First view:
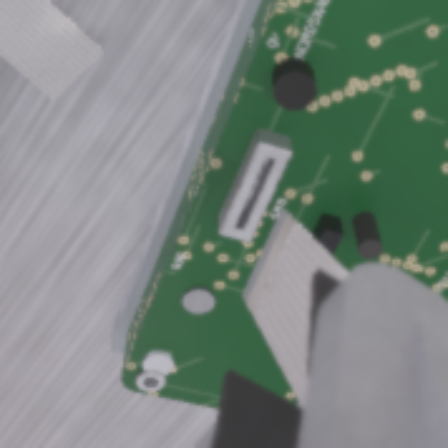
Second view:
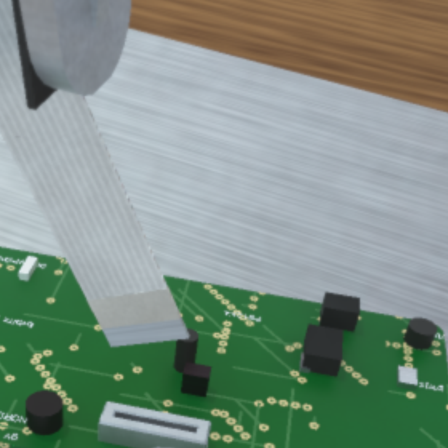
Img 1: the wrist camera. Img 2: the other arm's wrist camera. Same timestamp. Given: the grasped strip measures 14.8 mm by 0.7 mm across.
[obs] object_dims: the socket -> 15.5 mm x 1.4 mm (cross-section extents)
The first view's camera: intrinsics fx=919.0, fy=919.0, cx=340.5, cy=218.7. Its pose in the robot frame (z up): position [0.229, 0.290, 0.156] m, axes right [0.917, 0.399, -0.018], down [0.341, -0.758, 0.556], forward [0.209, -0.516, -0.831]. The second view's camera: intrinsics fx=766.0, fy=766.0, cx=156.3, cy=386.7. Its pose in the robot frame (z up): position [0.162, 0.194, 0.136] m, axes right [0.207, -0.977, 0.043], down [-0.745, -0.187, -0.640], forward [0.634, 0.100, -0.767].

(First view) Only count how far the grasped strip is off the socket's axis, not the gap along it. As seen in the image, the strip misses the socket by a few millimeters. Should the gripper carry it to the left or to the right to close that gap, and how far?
To the left, 1.1 mm

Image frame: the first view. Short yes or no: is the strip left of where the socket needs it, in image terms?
No

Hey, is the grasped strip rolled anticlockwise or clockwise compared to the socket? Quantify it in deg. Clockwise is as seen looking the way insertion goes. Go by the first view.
7 degrees clockwise

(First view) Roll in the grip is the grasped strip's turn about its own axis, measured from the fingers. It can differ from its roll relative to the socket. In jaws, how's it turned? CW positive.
-8°

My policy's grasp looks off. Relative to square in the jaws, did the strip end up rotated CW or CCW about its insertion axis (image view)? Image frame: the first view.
CCW

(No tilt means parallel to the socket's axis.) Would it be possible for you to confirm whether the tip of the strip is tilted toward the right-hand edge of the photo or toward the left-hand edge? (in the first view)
It is tilted toward the left-hand edge.

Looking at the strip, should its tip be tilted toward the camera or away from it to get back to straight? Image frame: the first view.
toward

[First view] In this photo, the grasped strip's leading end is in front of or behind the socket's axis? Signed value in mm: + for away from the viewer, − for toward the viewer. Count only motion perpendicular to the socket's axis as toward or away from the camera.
-2.1
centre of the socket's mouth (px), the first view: [254, 195]
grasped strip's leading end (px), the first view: [264, 252]
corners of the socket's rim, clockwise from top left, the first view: [266, 158], [275, 160], [242, 231], [234, 228]
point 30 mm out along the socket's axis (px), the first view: [260, 315]
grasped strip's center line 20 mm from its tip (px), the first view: [290, 289]
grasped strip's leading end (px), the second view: [149, 341]
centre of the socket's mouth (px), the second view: [155, 421]
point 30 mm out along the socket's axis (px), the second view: [168, 286]
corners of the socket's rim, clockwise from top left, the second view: [115, 410], [197, 426], [196, 431], [113, 415]
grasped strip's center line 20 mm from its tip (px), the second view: [101, 241]
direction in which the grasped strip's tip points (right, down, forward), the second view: [0.36, 0.73, 0.58]
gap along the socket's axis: 18.3 mm
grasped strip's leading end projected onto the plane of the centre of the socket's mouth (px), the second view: [143, 418]
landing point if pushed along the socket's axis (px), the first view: [260, 185]
